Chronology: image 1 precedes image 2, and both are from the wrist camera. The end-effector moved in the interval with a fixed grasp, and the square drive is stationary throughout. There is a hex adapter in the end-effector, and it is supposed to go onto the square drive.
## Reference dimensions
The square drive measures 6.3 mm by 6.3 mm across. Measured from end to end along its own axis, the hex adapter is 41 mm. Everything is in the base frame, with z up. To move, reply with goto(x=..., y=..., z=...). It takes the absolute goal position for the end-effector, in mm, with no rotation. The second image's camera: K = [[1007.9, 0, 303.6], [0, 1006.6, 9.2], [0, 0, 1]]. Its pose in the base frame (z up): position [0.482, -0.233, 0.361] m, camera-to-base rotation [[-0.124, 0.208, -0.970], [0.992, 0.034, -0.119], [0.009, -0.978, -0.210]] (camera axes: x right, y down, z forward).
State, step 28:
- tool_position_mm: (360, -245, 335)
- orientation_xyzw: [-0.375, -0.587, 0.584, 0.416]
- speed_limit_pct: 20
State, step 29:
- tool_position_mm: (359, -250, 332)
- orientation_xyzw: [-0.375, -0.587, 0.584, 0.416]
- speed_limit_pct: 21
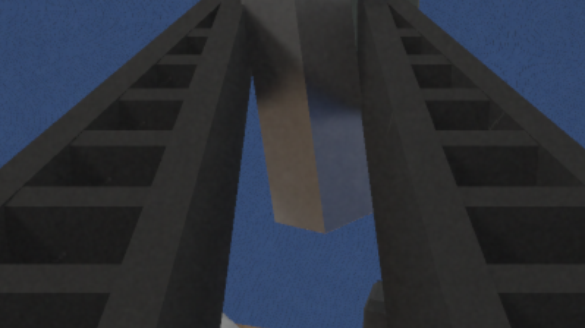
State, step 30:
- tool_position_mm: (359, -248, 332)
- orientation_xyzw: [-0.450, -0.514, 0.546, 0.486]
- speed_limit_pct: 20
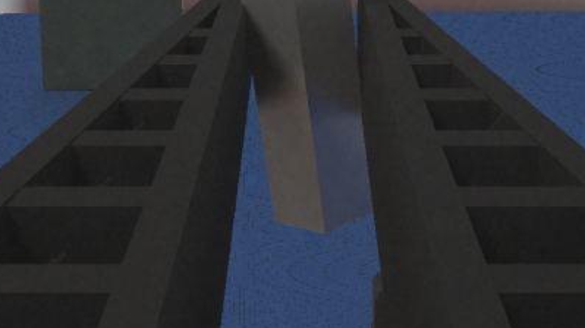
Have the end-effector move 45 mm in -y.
goto(x=359, y=-293, z=332)
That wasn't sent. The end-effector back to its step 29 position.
goto(x=359, y=-250, z=332)
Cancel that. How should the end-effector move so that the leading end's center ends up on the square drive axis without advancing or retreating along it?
goto(x=358, y=-238, z=332)
